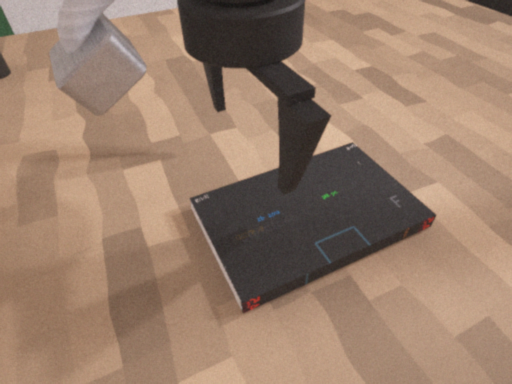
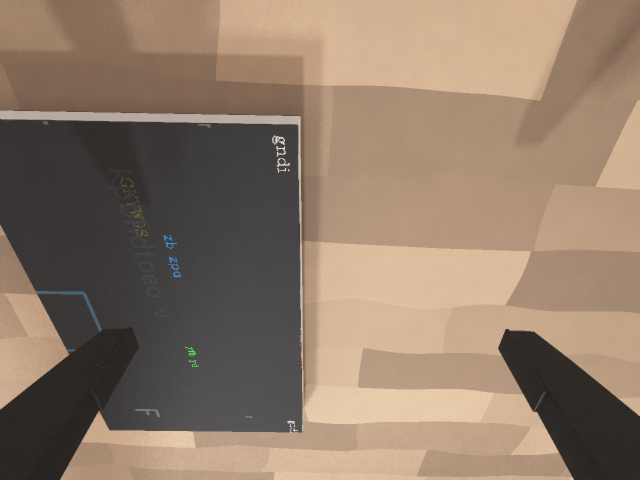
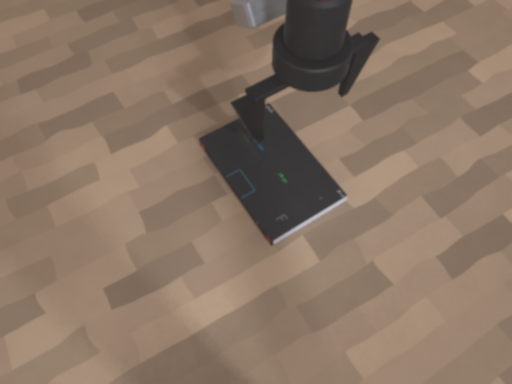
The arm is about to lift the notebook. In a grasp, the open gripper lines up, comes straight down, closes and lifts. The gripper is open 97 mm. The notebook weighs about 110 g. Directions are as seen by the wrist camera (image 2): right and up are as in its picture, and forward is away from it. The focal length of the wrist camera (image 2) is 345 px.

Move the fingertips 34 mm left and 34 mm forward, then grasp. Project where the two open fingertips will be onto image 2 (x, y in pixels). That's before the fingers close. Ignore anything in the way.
[91, 311] and [358, 313]

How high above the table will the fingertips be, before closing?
8 mm

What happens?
A finger hits the notebook on the way in.

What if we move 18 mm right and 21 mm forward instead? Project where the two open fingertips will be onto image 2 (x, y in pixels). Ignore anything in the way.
[226, 318] and [523, 320]

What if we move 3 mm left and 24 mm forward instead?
[165, 316] and [456, 318]
